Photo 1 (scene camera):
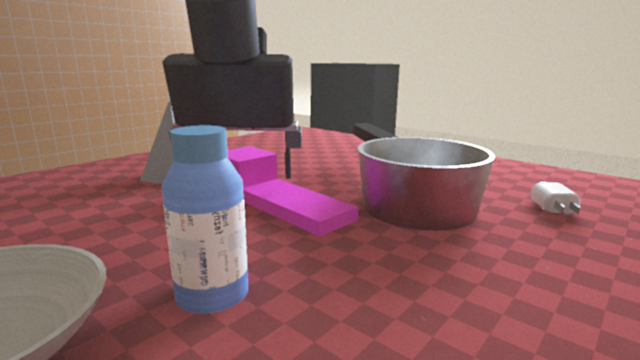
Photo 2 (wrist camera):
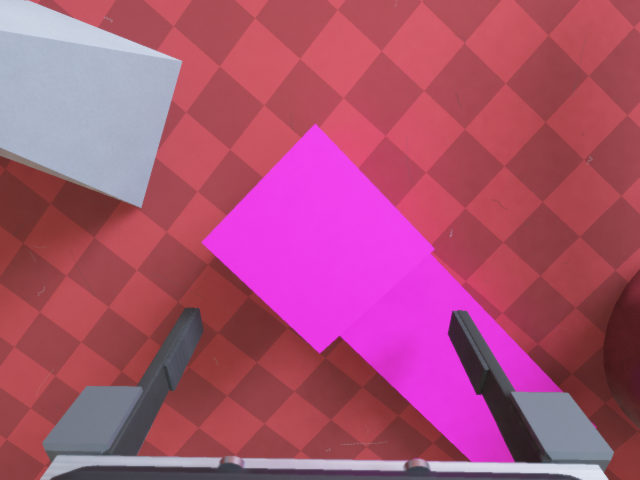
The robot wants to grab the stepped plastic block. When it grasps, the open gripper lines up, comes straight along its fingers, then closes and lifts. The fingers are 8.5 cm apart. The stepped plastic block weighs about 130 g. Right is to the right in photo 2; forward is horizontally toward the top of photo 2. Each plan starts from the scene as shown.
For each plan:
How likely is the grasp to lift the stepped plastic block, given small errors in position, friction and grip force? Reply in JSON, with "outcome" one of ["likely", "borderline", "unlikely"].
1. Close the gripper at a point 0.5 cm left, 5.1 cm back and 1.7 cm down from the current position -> {"outcome": "unlikely"}
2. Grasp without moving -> {"outcome": "unlikely"}
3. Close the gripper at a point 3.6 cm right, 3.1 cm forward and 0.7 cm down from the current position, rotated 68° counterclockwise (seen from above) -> {"outcome": "unlikely"}
